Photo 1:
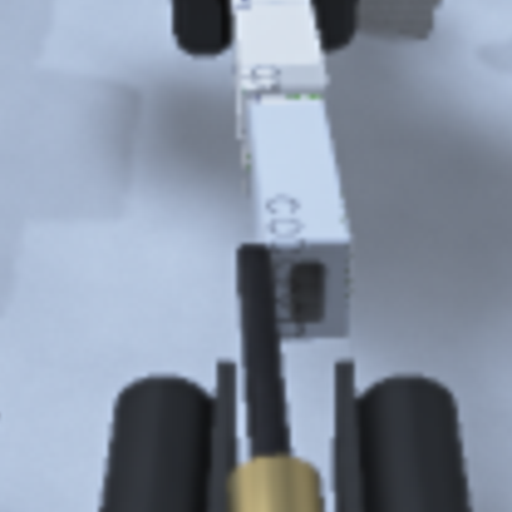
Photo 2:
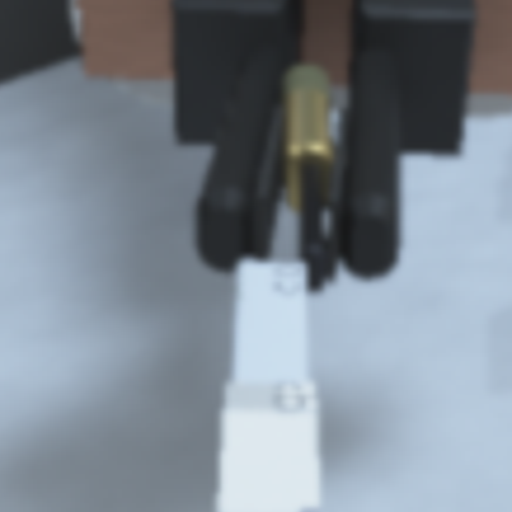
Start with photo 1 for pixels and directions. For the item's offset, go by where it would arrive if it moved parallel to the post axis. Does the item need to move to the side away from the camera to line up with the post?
No

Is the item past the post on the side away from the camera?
Yes

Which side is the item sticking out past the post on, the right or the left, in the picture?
right

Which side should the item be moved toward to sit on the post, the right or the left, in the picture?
left

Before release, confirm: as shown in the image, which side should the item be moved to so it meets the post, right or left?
Left

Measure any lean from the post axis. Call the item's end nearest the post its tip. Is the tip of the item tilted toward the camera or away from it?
toward

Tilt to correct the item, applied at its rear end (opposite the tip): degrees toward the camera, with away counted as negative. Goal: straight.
3°

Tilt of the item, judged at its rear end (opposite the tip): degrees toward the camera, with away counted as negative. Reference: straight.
-3°
